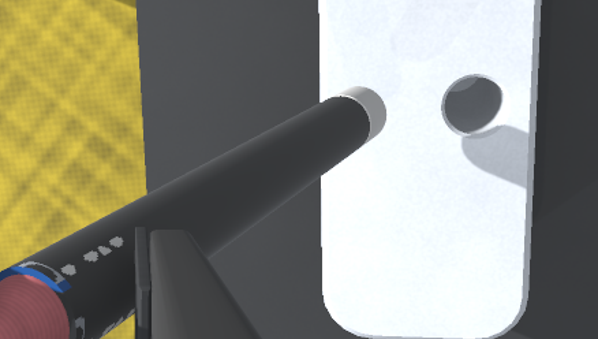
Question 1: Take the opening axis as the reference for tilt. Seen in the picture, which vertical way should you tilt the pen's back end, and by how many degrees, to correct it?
Down, 3°

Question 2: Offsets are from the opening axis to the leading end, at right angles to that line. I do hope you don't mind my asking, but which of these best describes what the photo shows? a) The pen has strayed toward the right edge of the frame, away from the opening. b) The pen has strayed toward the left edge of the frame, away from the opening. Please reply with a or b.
b

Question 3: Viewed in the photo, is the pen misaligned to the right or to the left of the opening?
Left

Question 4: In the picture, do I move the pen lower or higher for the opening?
Move it lower in the picture.

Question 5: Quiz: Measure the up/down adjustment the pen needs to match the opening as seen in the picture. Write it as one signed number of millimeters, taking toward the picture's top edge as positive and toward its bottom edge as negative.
-1.2 mm

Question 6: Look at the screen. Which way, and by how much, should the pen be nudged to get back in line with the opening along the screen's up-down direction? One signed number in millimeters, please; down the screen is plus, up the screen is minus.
+1.2 mm

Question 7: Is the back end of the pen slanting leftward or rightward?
It slants leftward.

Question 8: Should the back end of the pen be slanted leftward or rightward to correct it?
It should be slanted rightward.
